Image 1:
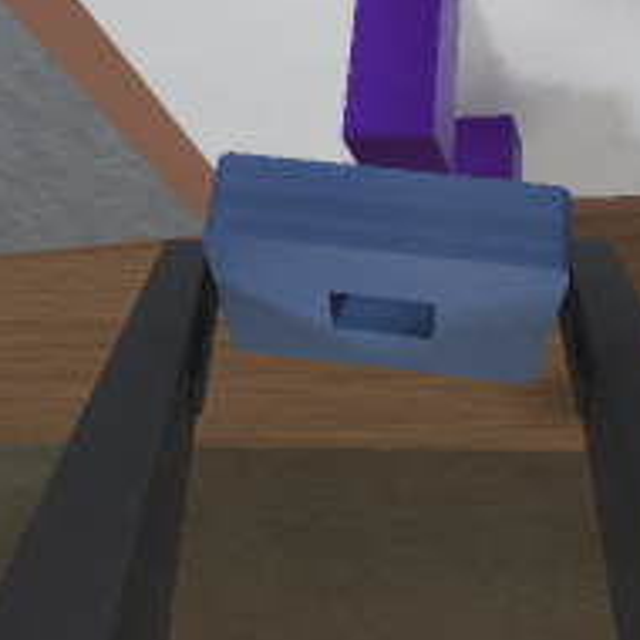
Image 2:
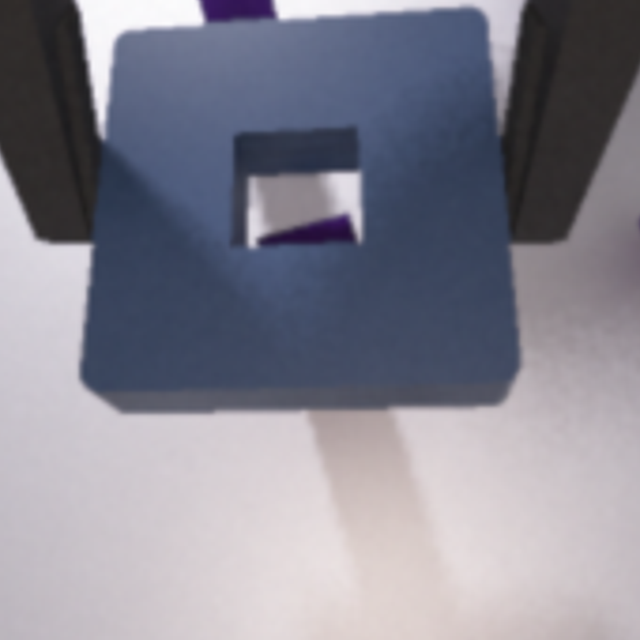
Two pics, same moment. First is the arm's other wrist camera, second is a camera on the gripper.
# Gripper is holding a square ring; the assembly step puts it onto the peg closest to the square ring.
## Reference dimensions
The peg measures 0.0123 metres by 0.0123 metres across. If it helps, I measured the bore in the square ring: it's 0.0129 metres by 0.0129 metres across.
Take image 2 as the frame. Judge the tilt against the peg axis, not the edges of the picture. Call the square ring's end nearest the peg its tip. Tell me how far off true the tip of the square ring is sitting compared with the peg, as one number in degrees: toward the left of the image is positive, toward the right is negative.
-2°
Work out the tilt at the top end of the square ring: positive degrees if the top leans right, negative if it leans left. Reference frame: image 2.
-2°
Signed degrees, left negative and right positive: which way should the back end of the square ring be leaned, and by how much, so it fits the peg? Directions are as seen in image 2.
+2°
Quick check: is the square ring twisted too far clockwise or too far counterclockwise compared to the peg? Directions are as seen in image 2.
clockwise
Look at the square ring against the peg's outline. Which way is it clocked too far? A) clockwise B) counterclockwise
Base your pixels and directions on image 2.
A
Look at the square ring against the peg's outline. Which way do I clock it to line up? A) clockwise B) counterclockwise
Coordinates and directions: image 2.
B
